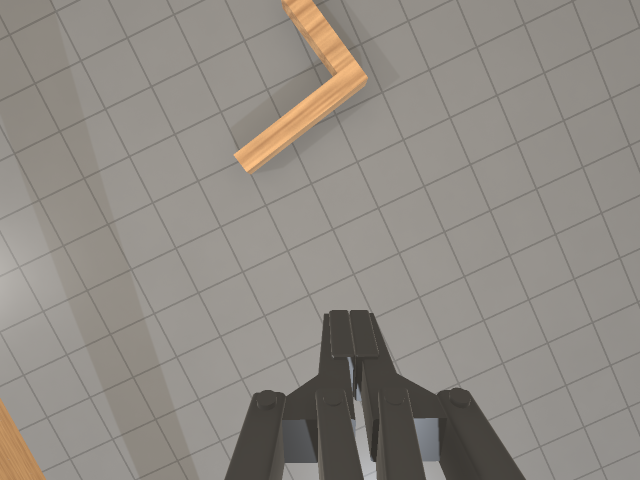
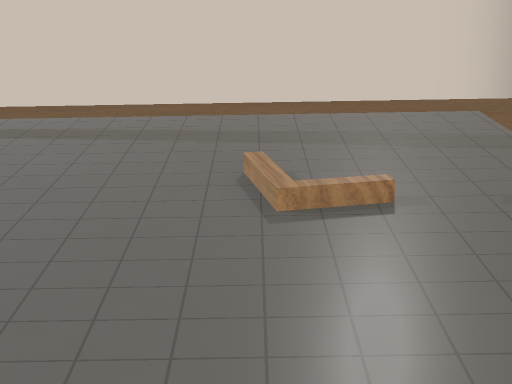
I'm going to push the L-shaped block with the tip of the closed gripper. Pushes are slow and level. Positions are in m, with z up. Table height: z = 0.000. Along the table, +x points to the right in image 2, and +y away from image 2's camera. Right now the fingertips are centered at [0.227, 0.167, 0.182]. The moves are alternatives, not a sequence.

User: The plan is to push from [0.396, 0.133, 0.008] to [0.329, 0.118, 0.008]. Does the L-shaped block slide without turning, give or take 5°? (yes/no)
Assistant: yes

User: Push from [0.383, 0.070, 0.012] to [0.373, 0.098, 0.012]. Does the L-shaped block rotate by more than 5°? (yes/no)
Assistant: no

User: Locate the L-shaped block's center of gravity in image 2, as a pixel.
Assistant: [296, 183]

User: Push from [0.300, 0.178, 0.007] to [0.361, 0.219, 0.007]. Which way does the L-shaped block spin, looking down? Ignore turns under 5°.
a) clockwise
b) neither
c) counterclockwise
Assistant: a

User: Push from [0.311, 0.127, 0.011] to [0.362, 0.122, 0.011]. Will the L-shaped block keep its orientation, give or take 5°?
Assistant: Yes.

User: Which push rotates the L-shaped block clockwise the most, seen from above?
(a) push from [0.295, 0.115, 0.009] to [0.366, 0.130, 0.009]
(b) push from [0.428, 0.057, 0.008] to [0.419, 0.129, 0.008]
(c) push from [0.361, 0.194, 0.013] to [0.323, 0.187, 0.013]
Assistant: (a)
